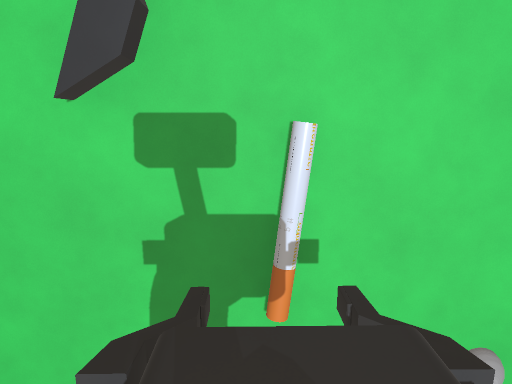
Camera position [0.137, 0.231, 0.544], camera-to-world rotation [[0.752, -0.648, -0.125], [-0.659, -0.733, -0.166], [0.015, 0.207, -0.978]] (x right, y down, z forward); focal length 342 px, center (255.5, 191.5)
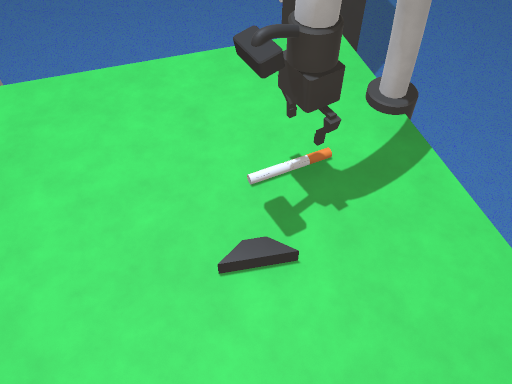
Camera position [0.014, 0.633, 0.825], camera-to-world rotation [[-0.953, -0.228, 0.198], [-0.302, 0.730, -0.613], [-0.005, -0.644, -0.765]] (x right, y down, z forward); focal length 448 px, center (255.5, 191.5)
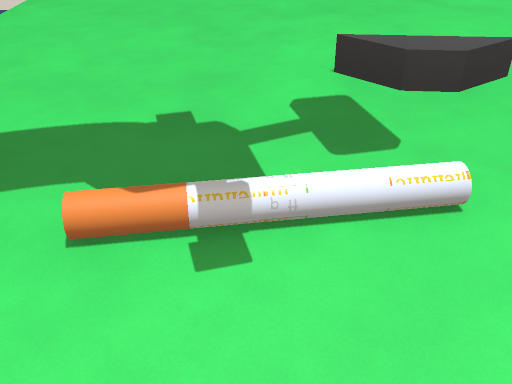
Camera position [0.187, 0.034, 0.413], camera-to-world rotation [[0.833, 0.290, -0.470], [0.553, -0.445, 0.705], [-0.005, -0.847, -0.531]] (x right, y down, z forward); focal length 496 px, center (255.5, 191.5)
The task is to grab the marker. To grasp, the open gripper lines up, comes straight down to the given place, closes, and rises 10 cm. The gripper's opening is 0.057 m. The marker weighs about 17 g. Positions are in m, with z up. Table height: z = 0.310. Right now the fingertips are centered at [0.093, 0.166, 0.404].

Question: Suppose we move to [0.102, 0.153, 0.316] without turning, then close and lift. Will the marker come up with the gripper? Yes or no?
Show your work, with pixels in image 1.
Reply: Open fingertips: [246, 238] and [327, 237]
Their height above the table: 0.006 m
Way in: clear.
The fingers overlap it by 0.010 m from their tips.
Width at the pads: 0.016 m
Once gripped, the pads press on it head-on.
Weight: about 17 g
Center of mass: [290, 225], 0.010 m horizontally from the middle of where it's gripped
The pads can hold that.
Answer: Yes
